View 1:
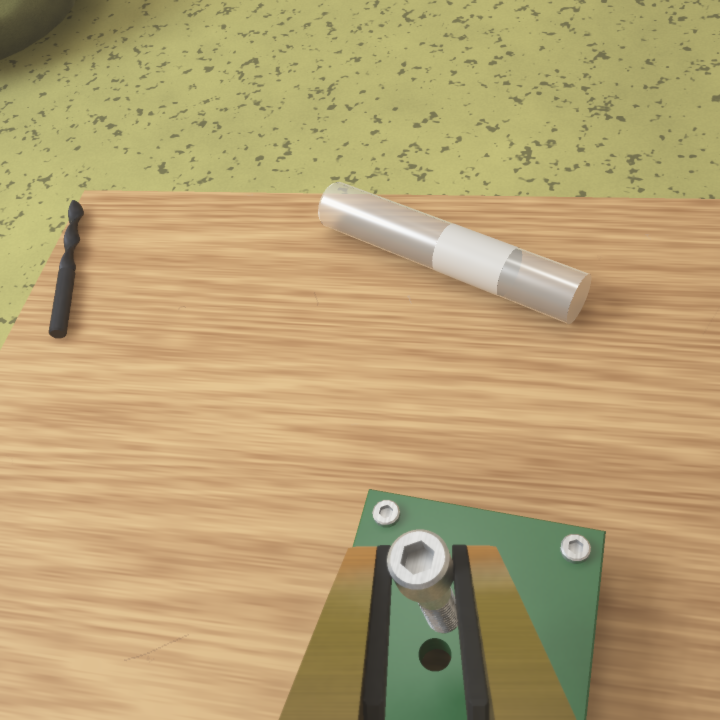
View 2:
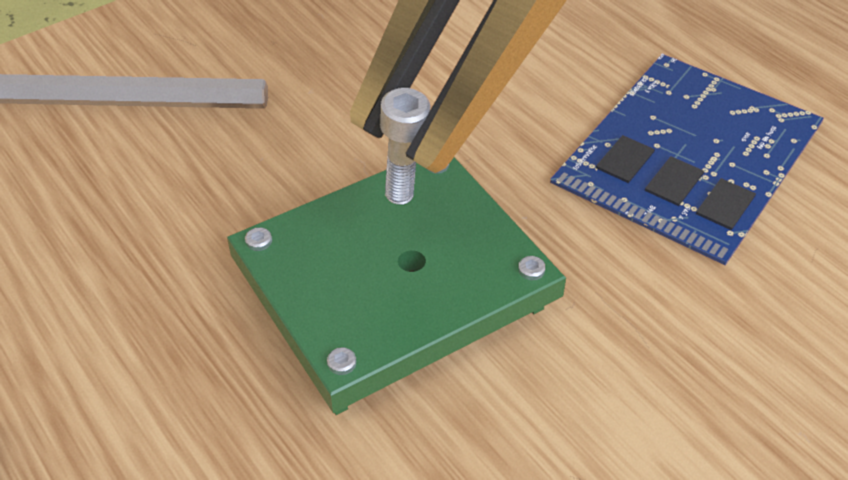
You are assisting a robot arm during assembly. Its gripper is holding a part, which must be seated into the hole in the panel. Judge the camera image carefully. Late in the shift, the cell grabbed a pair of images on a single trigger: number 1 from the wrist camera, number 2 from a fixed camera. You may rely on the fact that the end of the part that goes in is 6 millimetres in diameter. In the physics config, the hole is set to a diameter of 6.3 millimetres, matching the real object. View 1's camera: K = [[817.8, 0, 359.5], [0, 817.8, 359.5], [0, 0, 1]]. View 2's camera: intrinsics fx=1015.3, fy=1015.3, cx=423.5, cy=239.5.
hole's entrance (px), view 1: (434, 654)
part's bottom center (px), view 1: (444, 616)
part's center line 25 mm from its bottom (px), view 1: (418, 560)
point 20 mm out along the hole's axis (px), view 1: (427, 619)
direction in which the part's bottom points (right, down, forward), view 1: [0.23, 0.58, 0.78]
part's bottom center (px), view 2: (399, 194)
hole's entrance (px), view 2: (411, 261)
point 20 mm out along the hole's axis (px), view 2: (410, 197)
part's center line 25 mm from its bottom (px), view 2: (405, 107)
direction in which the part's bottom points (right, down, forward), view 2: [-0.07, 0.62, 0.78]
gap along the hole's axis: 19.4 mm
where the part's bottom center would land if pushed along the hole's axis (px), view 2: (400, 255)
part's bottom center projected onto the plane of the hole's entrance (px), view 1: (450, 651)
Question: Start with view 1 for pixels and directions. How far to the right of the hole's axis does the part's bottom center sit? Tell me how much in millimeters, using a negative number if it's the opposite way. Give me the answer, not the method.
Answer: 3.0
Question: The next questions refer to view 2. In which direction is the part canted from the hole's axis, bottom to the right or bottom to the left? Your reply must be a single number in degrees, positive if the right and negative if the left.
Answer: -4
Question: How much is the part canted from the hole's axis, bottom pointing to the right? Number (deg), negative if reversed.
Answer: -4
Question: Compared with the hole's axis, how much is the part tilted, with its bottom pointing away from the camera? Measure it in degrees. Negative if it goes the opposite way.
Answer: 4
